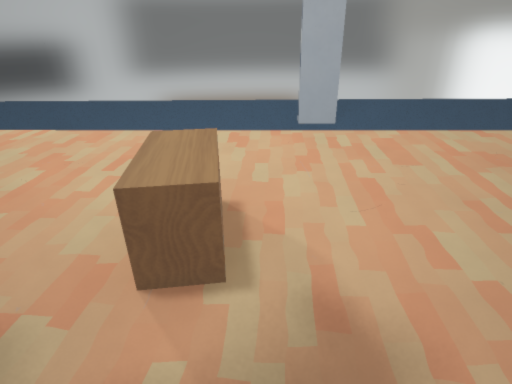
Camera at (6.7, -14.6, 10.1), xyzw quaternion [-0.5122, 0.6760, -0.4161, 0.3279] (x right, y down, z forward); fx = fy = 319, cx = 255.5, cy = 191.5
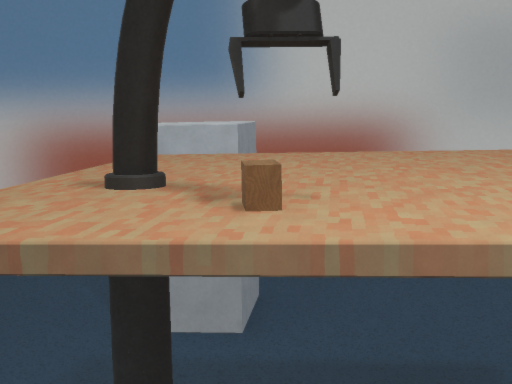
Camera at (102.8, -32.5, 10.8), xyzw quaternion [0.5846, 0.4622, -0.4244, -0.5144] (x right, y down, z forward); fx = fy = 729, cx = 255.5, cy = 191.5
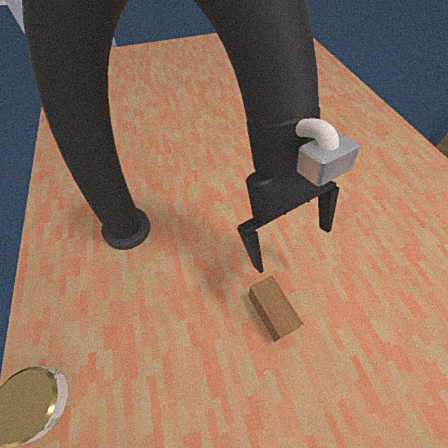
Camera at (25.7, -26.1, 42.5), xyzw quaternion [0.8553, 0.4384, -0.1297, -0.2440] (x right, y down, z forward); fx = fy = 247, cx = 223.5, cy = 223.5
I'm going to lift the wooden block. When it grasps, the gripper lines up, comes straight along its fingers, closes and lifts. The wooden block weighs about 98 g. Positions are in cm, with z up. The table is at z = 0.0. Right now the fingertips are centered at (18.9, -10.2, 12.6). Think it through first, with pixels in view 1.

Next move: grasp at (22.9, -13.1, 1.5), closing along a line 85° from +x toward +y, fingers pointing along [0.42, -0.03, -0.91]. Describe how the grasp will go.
Open fingertips: (49, 223) and (253, 202)
Their height above the table: 1.5 cm
Way in: clear.
The fingers overlap it by 4.3 cm from their tips.
Width at the pads: 3.9 cm
Once gripped, the pads press on it head-on.
Weight: about 98 g
Center of mass: (183, 196)
The pads can hold that.
Answer: It's held firmly, and lifts cleanly.
